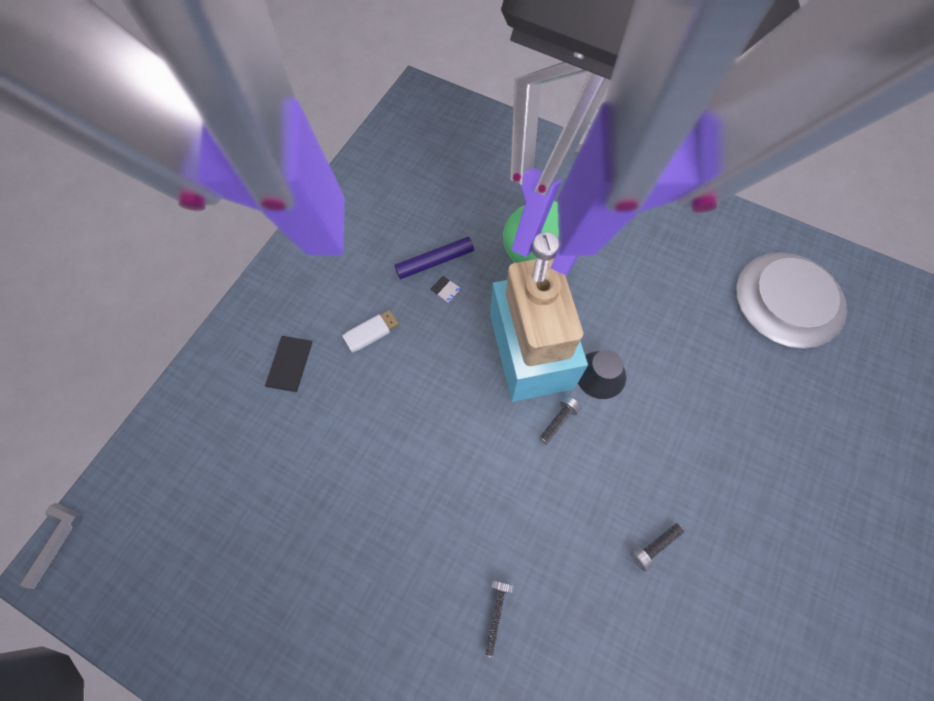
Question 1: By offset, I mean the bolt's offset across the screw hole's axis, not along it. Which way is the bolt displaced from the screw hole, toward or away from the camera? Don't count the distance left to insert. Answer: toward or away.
away
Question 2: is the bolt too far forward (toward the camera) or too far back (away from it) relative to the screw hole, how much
too far back, 1.9 mm
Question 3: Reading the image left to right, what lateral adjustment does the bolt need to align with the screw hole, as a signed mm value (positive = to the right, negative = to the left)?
+4.0 mm
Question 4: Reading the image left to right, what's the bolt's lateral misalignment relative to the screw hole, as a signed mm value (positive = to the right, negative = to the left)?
-4.0 mm
